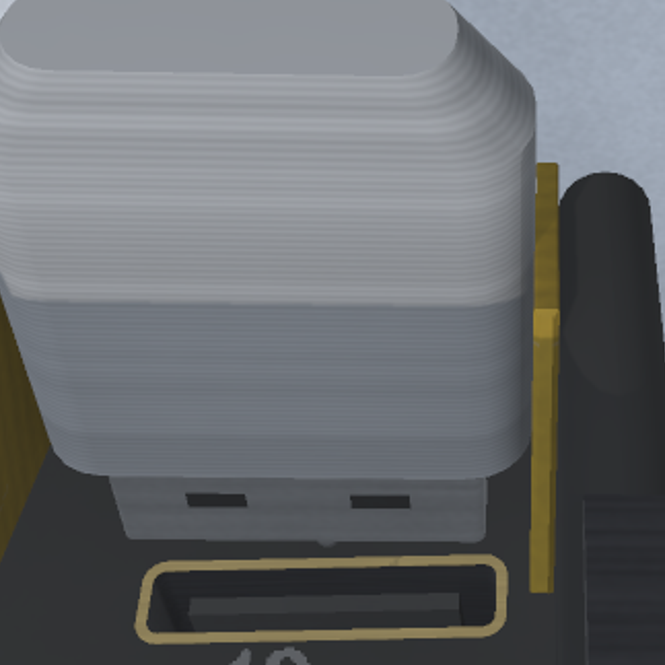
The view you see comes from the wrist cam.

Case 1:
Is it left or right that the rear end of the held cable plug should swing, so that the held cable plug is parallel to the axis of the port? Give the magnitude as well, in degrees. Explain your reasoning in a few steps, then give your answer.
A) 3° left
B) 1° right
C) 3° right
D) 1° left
Leading end at [308, 514]
30 mm back along its center line: [265, 245]
If it were straight, that would be at [235, 251]
The difference has a component of 30.8 px right
At about 17.17 px/mm, that's 30.8 / 17.17 = 1.8 mm
Its rear end leans asin(1.8 / 30) = 3° that way, so its leading end points left
=> A
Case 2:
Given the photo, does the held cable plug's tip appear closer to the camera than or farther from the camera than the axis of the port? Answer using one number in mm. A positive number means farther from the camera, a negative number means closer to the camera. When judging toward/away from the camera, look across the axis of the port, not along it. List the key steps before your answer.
Leading end at [308, 514], port at [322, 598]
Gap along the axis ≈ 9.3 mm
Pushed straight in, it lands at [326, 578]
Its miss has a component of 18.2 px farther from the camera
Scale that way ≈ 11.63 px/mm
Offset = 18.2 / 11.63 = 1.6 mm
=> 1.6
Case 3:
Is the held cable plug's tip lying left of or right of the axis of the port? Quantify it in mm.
Right, 0.7 mm
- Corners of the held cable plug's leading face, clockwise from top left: [135, 485], [487, 488], [485, 544], [124, 541]
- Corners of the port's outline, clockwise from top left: [154, 571], [497, 564], [495, 626], [144, 634]
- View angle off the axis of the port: 30°
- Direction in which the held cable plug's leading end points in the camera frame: [-0.04, 0.66, 0.75]
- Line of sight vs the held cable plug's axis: 32°
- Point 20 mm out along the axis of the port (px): [281, 453]
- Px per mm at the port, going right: 13.6
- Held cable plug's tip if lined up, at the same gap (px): [304, 535]
